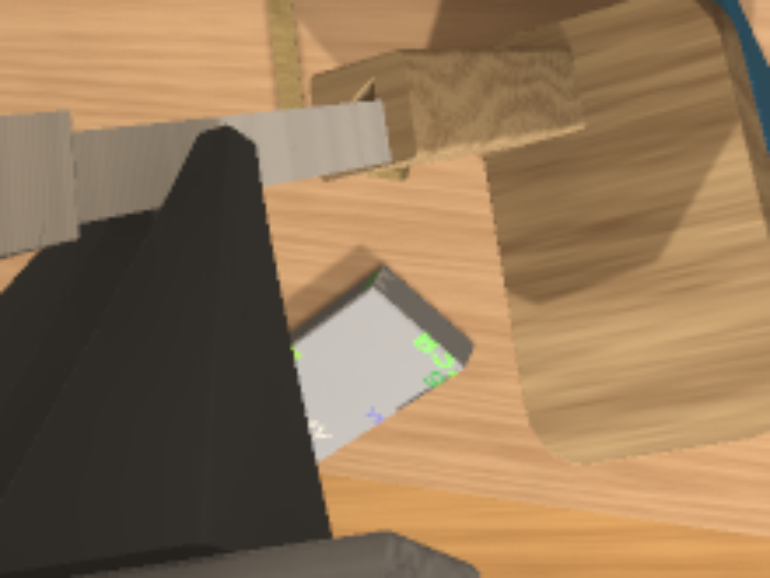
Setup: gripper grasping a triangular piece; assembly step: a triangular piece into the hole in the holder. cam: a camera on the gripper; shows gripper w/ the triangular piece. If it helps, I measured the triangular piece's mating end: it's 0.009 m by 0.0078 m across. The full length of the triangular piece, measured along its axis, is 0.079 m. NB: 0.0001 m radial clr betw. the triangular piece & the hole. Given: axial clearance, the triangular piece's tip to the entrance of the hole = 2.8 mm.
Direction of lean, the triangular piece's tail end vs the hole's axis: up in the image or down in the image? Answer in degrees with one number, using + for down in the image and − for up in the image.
+0.7
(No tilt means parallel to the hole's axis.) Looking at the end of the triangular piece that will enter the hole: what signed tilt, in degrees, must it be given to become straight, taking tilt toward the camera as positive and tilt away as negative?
1.8°
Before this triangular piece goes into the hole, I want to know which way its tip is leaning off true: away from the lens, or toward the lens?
Away from the lens
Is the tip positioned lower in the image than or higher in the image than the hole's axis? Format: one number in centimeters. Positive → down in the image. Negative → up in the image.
+0.29
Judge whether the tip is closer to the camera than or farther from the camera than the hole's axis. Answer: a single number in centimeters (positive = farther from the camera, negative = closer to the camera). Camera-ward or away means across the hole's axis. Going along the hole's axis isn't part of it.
-0.40
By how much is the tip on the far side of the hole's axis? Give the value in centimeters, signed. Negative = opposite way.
-0.40
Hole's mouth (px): (361, 115)
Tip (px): (372, 134)
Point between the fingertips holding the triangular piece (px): (188, 147)
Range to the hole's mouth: 17.1 cm
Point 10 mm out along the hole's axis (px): (316, 120)
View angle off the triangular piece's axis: 35.9 deg
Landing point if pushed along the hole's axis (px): (384, 133)
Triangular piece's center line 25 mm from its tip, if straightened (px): (245, 151)
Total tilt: 1.9 deg
